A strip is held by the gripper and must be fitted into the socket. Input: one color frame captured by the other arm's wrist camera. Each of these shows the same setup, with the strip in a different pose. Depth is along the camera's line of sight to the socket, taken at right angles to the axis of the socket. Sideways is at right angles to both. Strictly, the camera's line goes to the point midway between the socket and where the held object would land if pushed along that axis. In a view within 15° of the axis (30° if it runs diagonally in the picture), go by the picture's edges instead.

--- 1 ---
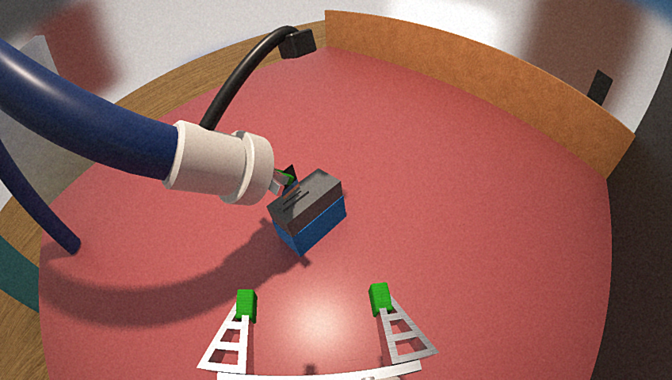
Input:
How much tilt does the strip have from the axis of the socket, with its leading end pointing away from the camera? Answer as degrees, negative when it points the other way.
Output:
-6

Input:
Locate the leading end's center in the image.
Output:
[291, 192]

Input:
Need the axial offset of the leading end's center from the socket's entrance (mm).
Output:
5.5

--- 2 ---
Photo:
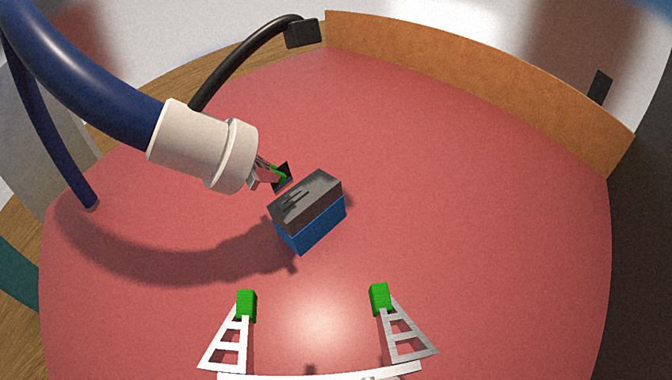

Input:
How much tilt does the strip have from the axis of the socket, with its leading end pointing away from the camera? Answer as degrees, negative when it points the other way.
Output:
+4

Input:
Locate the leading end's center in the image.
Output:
[284, 188]

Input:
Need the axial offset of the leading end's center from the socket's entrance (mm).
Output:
18.6

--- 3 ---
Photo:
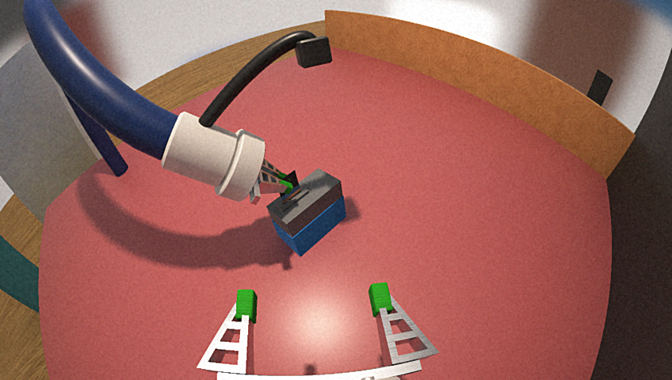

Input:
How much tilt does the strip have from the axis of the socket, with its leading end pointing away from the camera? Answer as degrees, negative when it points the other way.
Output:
0

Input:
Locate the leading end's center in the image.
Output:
[292, 196]

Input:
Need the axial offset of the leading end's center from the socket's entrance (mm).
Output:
1.4

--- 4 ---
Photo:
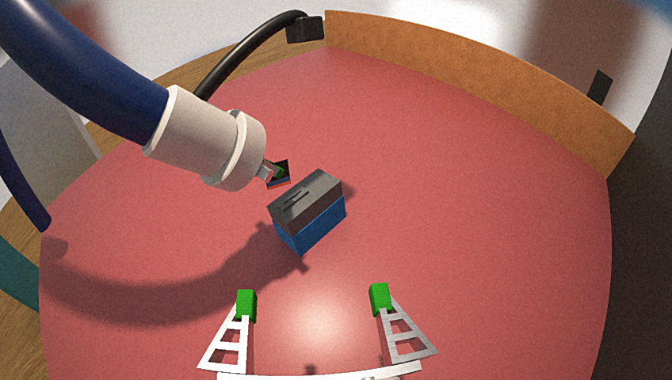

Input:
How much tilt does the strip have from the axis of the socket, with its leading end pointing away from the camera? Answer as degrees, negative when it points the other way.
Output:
-1

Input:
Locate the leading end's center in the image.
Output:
[279, 186]

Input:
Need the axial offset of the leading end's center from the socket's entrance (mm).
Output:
25.6

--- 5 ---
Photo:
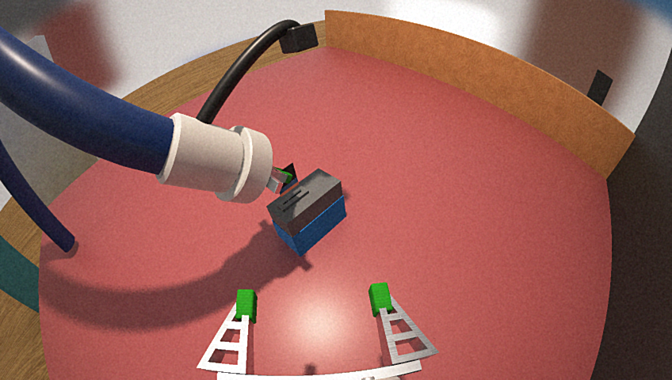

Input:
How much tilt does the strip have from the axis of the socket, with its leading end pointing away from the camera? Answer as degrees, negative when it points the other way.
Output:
0

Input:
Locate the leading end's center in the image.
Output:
[289, 190]

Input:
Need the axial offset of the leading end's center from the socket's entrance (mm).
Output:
11.8

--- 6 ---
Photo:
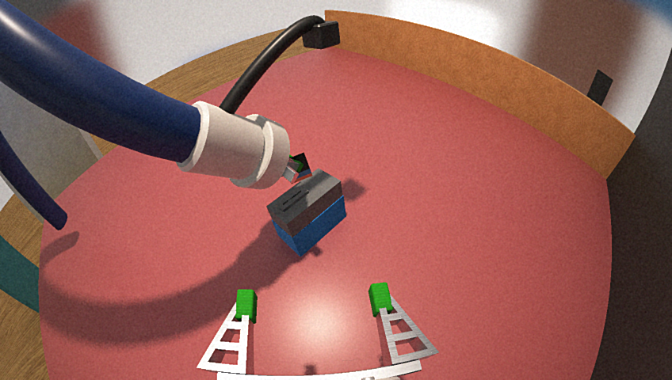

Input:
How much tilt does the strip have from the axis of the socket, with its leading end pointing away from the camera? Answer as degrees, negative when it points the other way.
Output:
-11

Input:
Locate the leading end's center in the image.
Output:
[302, 179]

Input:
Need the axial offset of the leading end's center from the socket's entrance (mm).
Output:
12.7
